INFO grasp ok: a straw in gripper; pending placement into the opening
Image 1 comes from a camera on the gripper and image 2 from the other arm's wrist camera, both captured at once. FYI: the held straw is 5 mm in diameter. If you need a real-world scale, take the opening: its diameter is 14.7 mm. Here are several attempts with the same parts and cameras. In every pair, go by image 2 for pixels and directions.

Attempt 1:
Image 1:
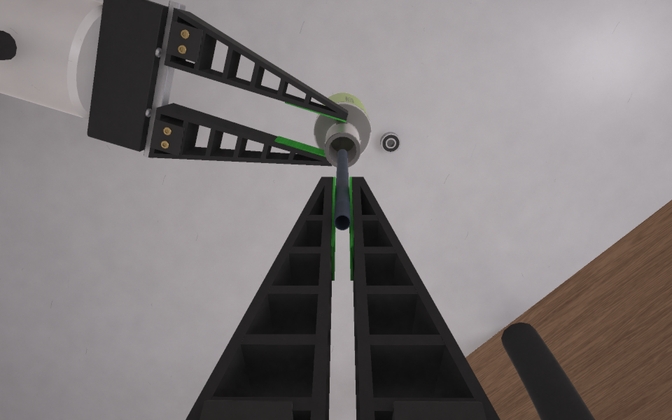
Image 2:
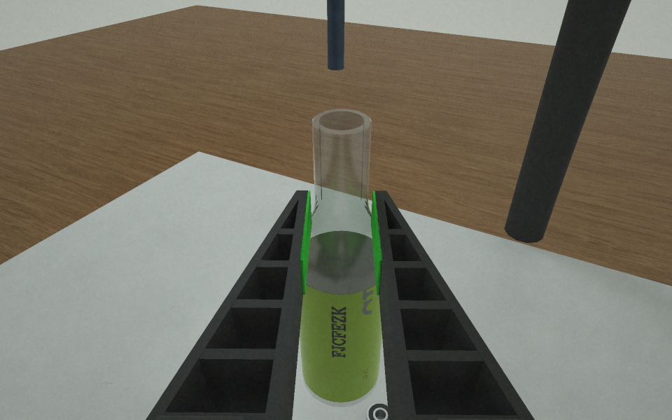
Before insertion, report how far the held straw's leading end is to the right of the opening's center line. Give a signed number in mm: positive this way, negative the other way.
-1.8

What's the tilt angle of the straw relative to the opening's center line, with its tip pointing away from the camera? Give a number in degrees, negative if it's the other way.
0
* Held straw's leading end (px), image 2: (335, 67)
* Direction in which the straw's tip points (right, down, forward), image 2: [0.00, 0.81, 0.58]
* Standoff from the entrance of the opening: 17.2 mm

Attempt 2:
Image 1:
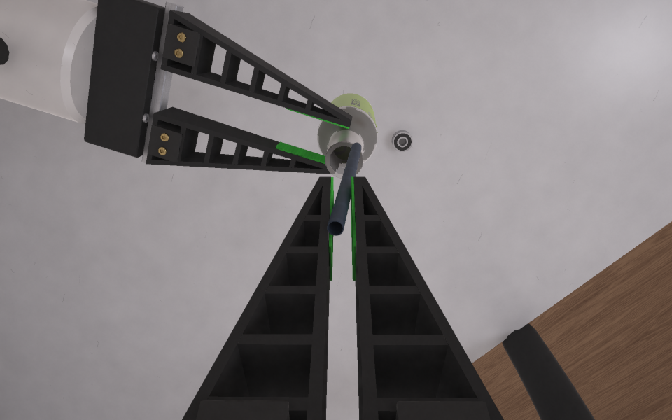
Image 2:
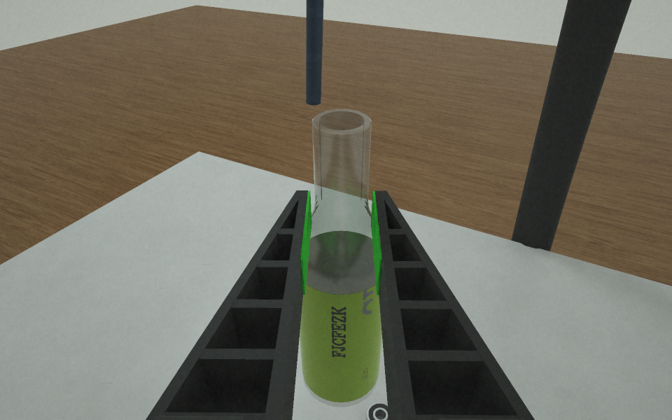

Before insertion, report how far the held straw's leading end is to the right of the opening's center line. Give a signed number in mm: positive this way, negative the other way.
-9.1

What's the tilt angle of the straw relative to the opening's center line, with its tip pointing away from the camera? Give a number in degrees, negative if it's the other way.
3
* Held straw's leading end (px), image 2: (313, 101)
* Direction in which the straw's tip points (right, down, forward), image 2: [-0.05, 0.78, 0.62]
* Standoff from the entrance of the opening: 4.7 mm

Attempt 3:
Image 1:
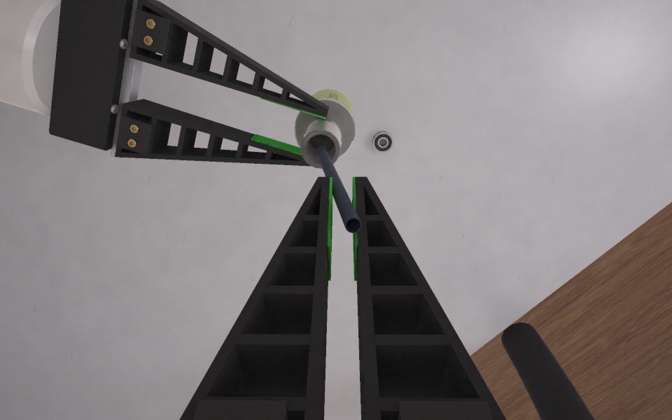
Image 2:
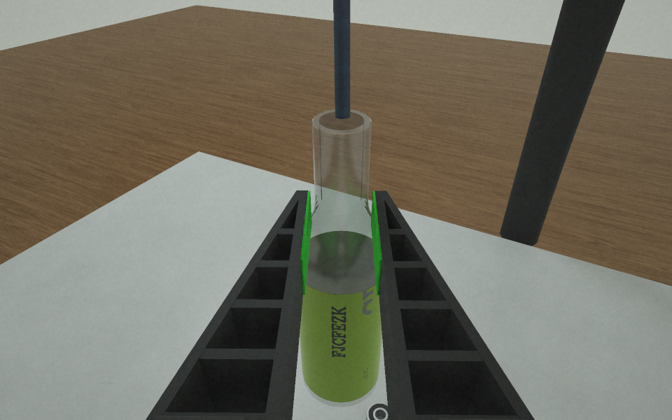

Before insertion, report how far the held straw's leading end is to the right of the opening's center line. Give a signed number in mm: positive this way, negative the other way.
0.3

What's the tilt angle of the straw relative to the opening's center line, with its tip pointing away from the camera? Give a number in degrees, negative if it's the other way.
-9
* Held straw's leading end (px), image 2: (342, 116)
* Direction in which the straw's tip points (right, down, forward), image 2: [0.01, 0.89, 0.45]
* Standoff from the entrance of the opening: 1.0 mm

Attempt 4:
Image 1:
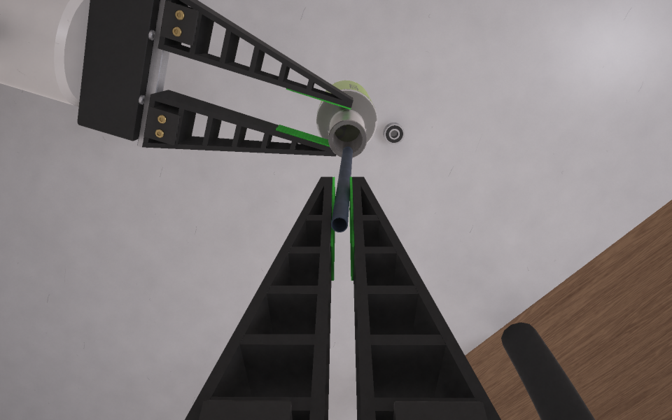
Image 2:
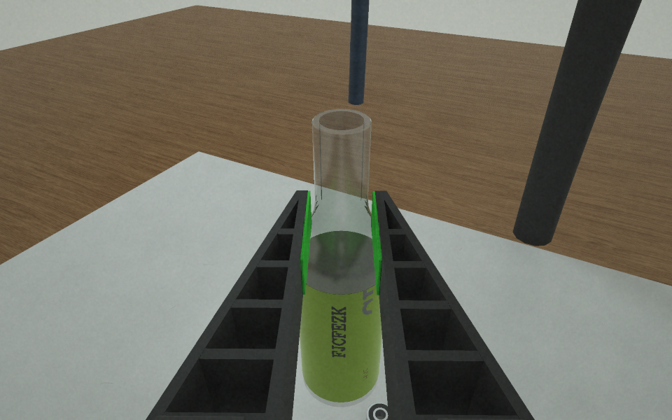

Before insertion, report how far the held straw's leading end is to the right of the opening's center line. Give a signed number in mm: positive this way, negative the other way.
4.5

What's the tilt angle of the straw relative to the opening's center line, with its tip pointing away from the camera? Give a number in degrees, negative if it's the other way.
2
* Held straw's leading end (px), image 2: (355, 101)
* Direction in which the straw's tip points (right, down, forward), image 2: [-0.01, 0.79, 0.61]
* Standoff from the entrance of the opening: 5.8 mm

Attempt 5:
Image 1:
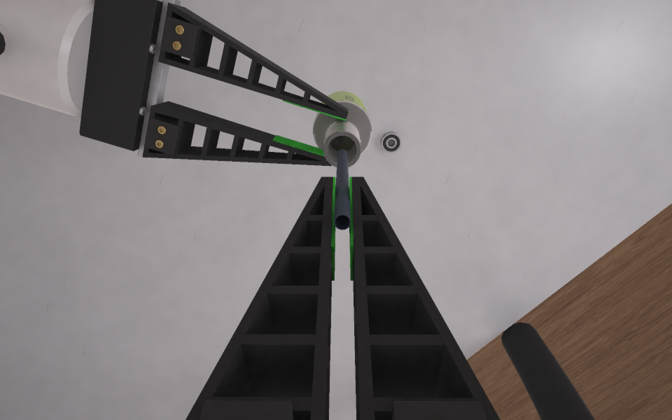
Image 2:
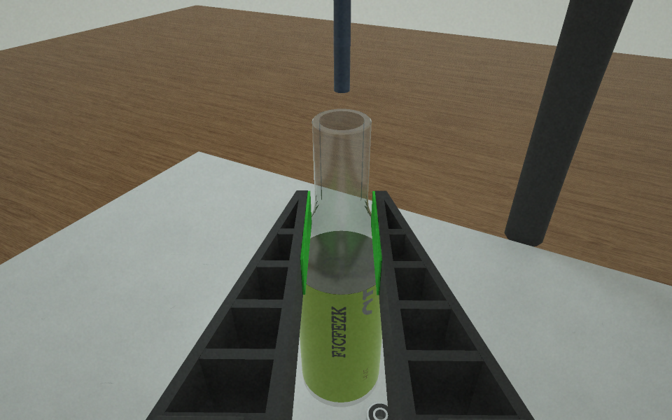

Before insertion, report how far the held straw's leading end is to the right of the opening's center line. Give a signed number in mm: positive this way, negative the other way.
0.0

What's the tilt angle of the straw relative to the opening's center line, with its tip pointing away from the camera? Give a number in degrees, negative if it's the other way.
0
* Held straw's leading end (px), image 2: (341, 90)
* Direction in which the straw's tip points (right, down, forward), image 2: [0.00, 0.81, 0.58]
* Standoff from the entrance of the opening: 10.0 mm
